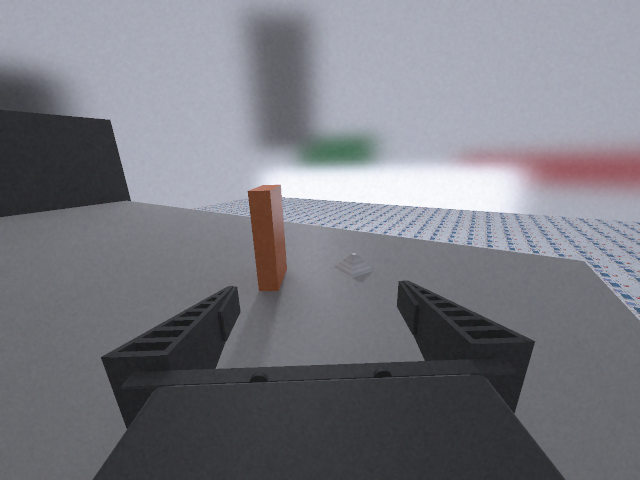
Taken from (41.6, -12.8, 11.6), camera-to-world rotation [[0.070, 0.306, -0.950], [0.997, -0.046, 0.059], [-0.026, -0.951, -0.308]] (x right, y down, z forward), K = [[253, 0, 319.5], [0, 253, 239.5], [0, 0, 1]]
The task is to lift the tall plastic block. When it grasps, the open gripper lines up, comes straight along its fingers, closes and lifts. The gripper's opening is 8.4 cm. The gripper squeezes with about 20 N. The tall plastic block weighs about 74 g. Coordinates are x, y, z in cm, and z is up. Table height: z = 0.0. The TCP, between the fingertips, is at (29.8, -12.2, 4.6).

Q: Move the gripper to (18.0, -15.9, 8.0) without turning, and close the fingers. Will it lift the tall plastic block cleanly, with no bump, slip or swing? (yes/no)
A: yes

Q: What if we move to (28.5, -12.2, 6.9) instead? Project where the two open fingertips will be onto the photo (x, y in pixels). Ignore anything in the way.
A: (239, 248) and (391, 244)

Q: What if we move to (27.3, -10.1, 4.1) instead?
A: (282, 282) and (414, 278)

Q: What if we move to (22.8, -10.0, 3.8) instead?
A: (288, 260) and (391, 257)

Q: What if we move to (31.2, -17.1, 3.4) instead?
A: (131, 343) and (307, 337)
